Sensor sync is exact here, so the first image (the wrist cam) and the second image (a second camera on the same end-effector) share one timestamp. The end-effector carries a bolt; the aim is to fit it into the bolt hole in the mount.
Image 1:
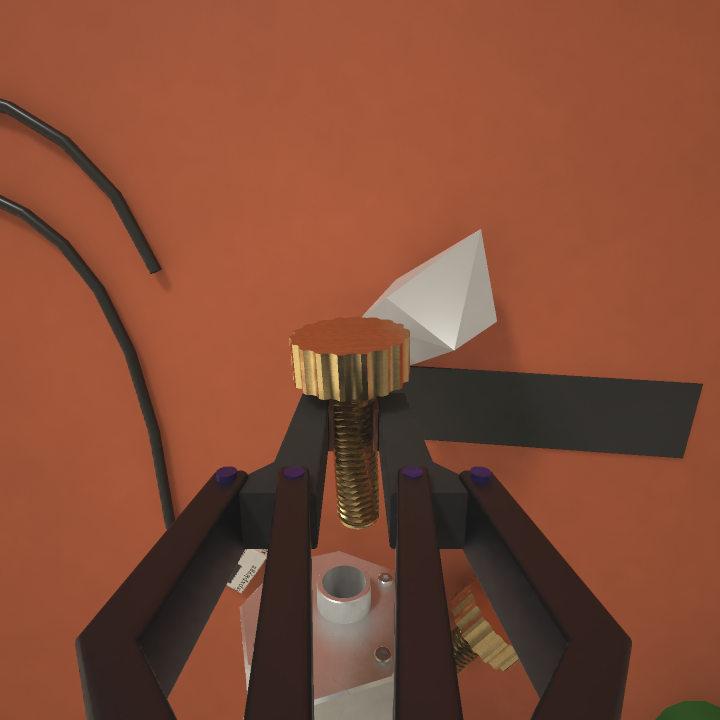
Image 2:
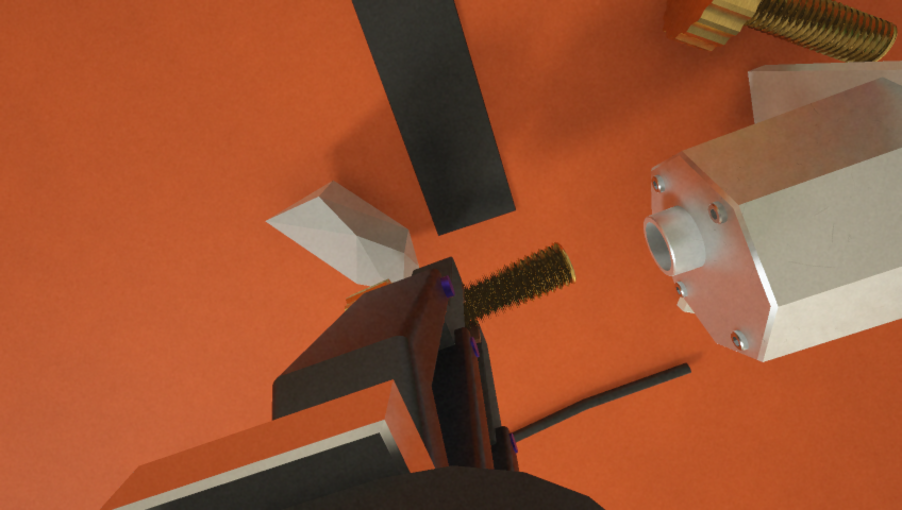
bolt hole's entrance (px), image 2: (657, 246)
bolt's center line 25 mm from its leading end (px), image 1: (355, 459)
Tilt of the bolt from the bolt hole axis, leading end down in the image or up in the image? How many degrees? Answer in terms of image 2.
4.2 deg up
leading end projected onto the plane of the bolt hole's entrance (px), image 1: (358, 581)
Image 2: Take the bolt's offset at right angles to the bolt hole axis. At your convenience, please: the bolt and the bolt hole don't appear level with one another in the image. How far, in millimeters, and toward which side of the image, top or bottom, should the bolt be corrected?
Toward the bottom, 5 mm
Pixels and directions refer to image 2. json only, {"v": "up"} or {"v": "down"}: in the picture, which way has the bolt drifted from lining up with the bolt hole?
{"v": "up"}
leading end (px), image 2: (566, 262)
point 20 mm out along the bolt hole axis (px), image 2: (599, 266)
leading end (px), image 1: (358, 515)
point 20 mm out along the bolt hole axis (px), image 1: (343, 538)
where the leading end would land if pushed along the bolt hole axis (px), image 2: (654, 231)
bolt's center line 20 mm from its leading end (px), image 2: (511, 286)
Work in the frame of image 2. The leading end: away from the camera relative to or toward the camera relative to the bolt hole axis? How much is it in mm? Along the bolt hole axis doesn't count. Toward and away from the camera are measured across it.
2 mm toward
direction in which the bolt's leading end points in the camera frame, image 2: [0.91, -0.40, -0.03]
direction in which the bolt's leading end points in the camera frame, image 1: [0.04, 0.93, 0.37]
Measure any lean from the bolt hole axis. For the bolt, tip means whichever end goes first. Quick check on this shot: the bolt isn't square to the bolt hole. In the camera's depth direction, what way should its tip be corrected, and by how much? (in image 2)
Toward the camera, 3.7°
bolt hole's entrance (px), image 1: (343, 581)
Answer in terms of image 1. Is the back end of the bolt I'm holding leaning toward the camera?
Yes.
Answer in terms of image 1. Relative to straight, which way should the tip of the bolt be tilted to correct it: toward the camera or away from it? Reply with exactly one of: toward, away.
toward
